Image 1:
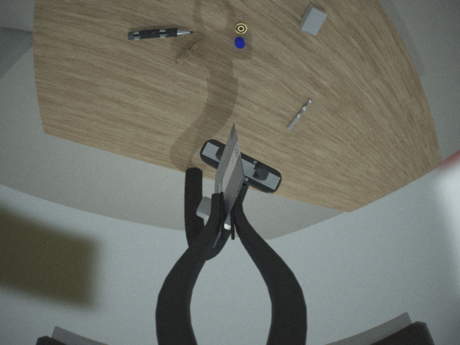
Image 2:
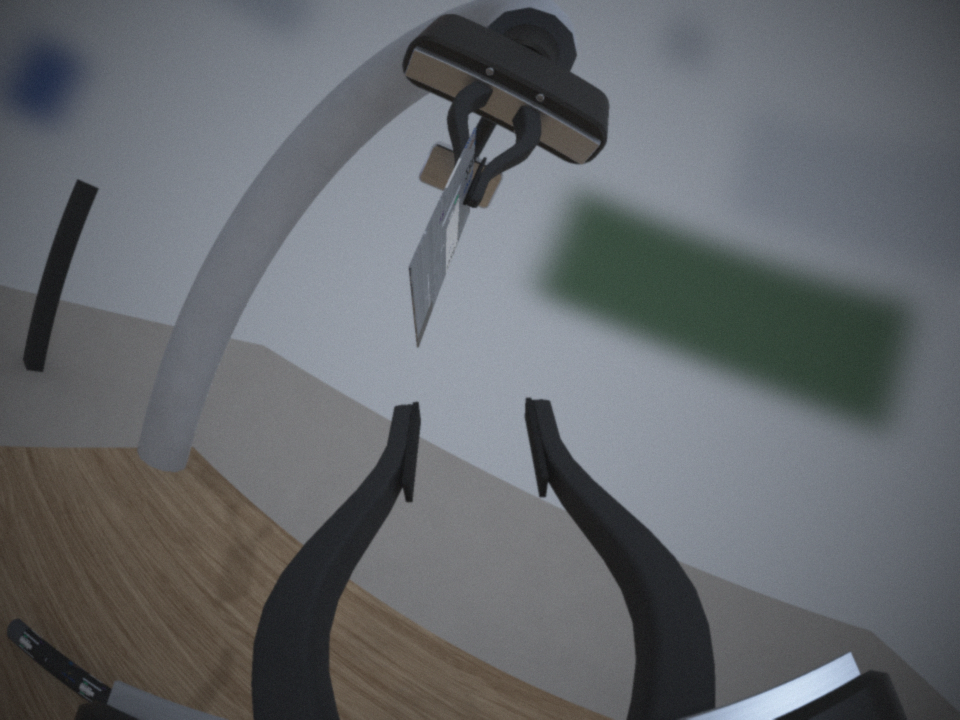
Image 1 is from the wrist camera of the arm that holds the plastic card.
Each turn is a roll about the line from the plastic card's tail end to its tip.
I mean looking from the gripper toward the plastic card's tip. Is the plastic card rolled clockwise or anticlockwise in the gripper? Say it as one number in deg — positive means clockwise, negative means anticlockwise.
20

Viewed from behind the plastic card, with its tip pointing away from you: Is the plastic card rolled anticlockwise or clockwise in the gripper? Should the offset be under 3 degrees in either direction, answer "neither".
Clockwise

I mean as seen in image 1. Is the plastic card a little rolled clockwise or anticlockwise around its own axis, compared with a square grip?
Clockwise
